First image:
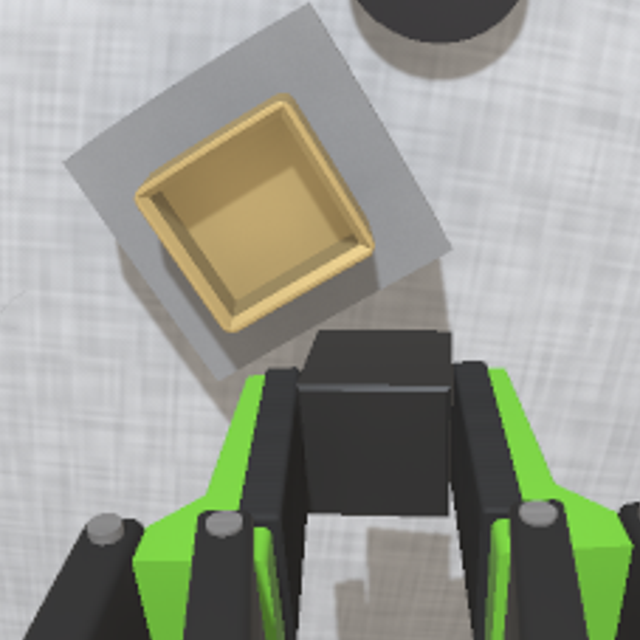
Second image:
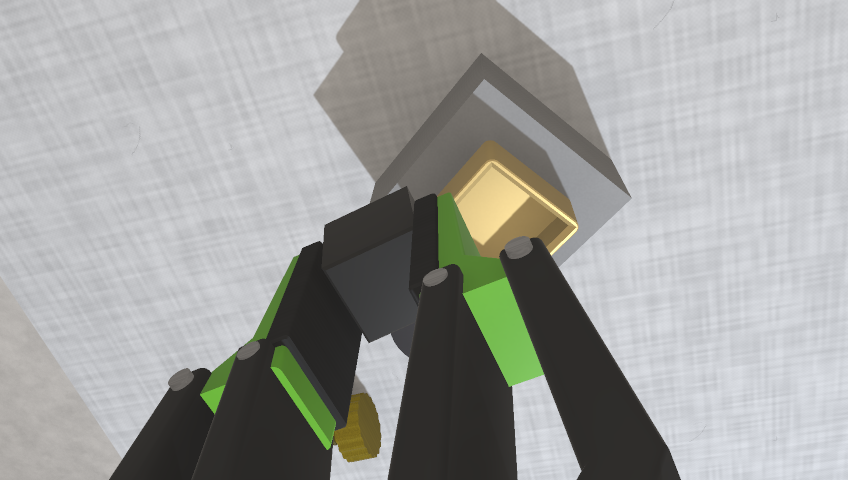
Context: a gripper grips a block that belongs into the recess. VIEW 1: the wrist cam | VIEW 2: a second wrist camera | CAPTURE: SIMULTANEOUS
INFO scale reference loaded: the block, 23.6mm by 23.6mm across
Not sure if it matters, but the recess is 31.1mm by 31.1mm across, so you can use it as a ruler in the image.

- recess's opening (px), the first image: (254, 222)
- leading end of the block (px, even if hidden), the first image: (387, 389)
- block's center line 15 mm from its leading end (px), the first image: (379, 427)
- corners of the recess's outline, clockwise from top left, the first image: (147, 199), (280, 116), (360, 246), (231, 321)
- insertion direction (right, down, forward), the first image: [-0.06, -0.49, 0.87]
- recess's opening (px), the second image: (497, 234)
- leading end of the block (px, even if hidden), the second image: (385, 240)
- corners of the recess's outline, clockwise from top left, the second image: (492, 169), (569, 227), (502, 292), (427, 240)
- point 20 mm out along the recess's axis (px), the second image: (500, 267)
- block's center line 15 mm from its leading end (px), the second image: (388, 268)
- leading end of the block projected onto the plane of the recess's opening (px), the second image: (395, 194)
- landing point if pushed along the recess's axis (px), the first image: (375, 329)

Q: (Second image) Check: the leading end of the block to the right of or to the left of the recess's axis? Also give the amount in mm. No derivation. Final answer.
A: 32 mm left

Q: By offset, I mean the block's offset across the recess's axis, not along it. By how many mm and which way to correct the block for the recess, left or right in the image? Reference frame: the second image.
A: 32 mm right

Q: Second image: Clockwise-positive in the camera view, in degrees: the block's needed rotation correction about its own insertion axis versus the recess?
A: -27.6°

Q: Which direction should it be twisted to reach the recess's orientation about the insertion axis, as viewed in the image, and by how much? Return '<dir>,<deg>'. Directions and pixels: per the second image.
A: counterclockwise,27.6

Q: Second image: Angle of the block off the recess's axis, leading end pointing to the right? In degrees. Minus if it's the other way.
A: -8.9

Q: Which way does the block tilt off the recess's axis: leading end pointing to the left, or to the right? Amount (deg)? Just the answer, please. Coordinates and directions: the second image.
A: 8.9 degrees left

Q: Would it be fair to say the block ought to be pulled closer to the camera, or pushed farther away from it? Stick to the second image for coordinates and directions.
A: pushed

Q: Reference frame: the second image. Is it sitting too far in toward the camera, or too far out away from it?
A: Too far in toward the camera

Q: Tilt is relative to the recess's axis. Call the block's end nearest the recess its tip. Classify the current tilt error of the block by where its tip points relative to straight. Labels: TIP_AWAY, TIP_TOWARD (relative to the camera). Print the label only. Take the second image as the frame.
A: TIP_AWAY

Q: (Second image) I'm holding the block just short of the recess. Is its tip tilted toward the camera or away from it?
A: Away from the camera.

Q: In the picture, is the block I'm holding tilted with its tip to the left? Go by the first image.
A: No

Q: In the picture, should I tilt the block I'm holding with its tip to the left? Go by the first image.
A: Yes
